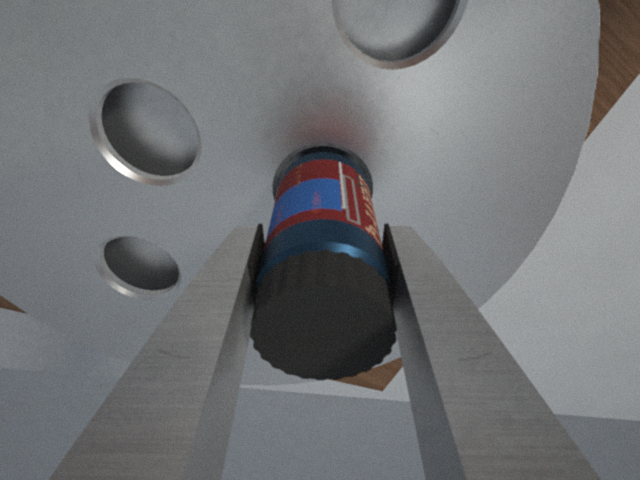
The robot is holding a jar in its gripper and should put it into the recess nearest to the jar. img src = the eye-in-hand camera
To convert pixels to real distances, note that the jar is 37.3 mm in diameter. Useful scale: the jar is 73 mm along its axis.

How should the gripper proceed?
It's lined up and straight, so guide it straight in.
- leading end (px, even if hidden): (323, 193)
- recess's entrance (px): (322, 191)
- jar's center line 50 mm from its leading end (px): (323, 273)
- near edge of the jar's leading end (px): (323, 155)
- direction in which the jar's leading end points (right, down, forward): [0.02, -0.57, 0.82]
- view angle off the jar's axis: 28.3°
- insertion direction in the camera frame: [0.02, -0.57, 0.82]
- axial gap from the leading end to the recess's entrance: 1.4 mm
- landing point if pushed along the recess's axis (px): (323, 191)
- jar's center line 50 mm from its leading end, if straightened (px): (322, 273)
